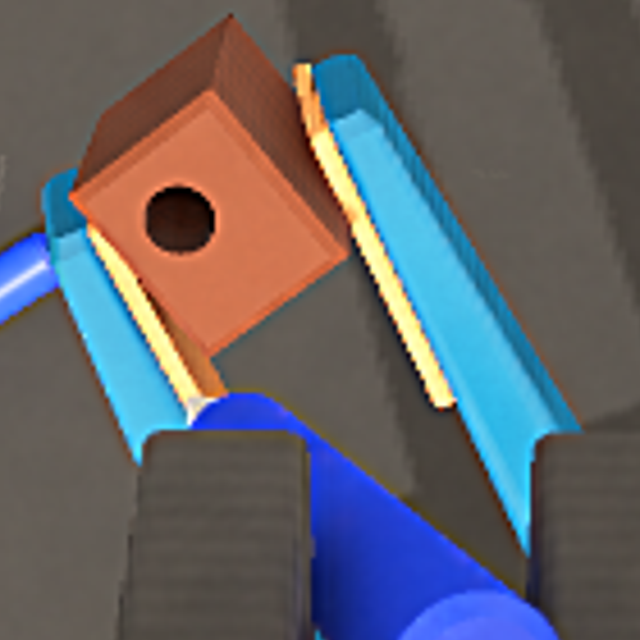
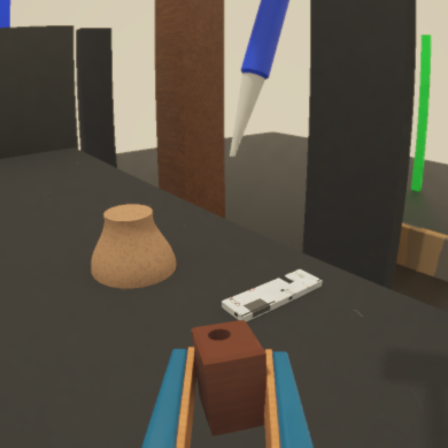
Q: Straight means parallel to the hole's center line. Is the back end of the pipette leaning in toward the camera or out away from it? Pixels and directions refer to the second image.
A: away
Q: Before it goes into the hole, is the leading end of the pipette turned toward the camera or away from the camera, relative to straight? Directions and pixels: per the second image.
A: toward
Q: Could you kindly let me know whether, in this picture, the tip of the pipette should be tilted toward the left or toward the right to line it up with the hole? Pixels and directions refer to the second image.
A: The tip should be tilted toward the right.
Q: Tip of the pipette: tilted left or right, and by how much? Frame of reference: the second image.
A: Left by 18°
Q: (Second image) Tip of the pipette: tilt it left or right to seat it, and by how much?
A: Right by 18°
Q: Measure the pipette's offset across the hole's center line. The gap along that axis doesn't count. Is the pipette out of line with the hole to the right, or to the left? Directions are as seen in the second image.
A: right
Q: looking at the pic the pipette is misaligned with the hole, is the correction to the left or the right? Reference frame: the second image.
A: to the left
